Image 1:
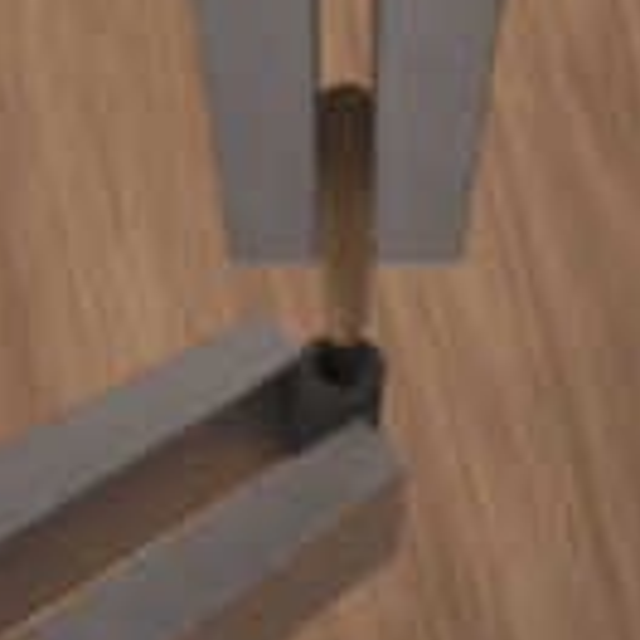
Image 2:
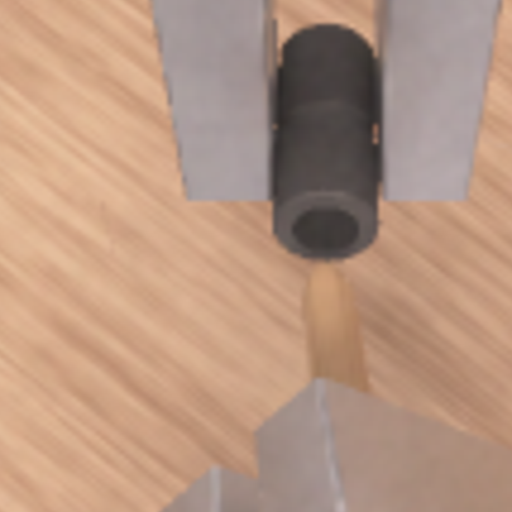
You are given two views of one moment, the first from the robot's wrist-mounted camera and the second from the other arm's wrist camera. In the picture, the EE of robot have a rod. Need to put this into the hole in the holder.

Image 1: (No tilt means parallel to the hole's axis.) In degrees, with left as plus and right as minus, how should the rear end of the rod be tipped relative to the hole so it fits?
-4.1°

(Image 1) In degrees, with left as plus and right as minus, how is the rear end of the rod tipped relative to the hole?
+4.1°

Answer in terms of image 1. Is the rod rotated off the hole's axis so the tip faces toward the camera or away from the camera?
toward
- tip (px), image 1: [345, 334]
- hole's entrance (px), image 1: [342, 365]
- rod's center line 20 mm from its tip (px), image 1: [345, 190]
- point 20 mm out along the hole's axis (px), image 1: [355, 239]
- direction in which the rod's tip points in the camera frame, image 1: [0.03, 0.71, 0.70]
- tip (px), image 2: [325, 274]
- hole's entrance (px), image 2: [325, 230]
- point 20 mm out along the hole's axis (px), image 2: [324, 417]
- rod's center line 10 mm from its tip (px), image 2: [337, 367]
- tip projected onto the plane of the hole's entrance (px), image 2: [325, 230]
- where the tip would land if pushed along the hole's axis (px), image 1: [342, 365]
